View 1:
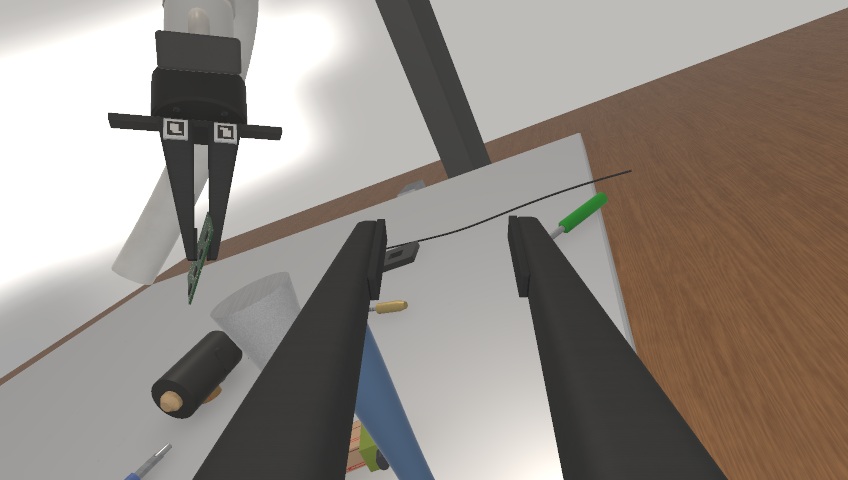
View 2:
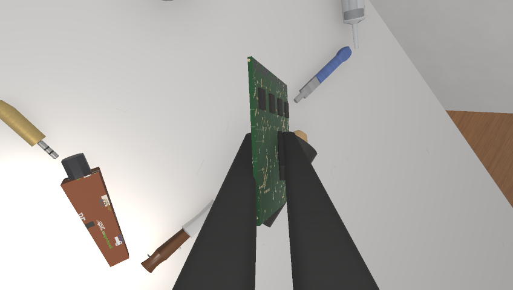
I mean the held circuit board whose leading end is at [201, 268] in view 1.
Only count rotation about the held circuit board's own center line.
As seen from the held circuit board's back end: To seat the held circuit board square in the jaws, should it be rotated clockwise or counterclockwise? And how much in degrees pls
15 degrees clockwise
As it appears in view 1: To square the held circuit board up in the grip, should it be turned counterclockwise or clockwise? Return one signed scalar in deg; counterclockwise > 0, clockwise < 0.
15
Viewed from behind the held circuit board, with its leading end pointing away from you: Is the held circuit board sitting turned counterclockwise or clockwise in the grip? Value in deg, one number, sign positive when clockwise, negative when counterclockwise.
-15
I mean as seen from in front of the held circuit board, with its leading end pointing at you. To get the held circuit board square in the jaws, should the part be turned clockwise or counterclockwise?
counterclockwise
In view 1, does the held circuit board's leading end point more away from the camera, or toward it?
toward
